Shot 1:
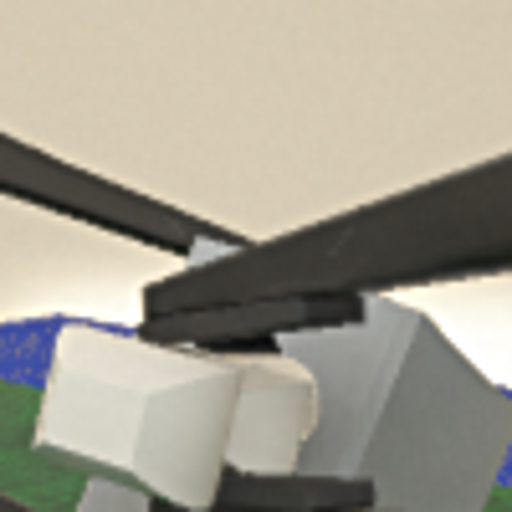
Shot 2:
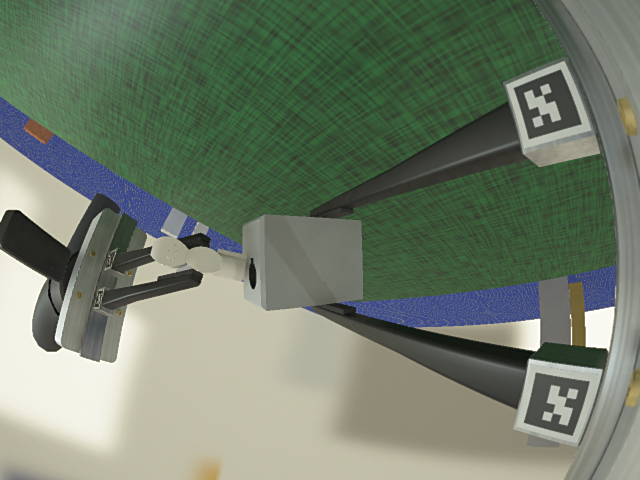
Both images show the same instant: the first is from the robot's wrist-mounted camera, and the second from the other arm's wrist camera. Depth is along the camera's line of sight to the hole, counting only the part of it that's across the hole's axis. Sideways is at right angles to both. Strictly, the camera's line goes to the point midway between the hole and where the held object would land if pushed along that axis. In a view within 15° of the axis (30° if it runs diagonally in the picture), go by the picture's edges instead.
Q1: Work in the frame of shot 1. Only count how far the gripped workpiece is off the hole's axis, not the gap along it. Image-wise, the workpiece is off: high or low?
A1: Low
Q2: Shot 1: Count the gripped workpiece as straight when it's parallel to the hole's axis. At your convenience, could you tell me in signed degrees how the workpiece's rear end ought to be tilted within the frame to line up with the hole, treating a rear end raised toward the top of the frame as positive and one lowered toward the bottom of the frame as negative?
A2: +12°
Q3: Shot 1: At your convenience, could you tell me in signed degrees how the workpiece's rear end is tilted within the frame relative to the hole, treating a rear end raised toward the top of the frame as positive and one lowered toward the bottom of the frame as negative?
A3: -12°
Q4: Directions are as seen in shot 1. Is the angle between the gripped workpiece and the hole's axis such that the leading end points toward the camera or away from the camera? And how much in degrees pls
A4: away, 11 degrees
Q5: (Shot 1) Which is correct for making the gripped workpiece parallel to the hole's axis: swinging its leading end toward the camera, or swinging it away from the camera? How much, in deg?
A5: toward, 11 degrees
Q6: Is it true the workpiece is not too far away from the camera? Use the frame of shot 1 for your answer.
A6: Yes
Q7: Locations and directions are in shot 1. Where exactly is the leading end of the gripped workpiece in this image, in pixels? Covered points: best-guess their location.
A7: (276, 403)
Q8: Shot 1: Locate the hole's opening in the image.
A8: (232, 367)
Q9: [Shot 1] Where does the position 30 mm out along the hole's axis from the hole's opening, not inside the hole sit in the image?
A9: (101, 285)
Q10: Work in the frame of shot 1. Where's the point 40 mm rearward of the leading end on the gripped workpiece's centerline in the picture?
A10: (109, 417)
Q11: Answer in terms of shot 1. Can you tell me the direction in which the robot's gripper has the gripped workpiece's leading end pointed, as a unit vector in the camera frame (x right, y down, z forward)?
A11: [0.42, 0.04, 0.90]
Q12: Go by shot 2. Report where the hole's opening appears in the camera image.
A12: (252, 275)
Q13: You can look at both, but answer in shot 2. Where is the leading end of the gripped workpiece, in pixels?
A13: (243, 270)
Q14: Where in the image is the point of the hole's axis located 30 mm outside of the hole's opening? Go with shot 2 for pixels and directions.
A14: (182, 277)
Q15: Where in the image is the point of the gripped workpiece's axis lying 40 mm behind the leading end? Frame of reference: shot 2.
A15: (159, 250)
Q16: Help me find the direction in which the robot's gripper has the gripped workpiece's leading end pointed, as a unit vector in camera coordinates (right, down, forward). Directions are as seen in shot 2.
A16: [0.91, 0.23, 0.35]
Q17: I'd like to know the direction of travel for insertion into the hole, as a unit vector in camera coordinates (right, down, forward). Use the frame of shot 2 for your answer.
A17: [0.86, 0.01, 0.51]
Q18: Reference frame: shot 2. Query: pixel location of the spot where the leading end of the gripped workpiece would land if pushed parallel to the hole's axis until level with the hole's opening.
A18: (247, 270)
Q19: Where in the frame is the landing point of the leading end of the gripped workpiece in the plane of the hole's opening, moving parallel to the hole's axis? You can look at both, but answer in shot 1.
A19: (282, 407)
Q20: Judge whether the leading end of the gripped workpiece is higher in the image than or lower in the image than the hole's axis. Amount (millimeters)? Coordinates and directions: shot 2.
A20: higher, 3 mm
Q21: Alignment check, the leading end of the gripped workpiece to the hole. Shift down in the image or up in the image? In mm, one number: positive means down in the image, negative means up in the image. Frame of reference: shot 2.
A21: 3
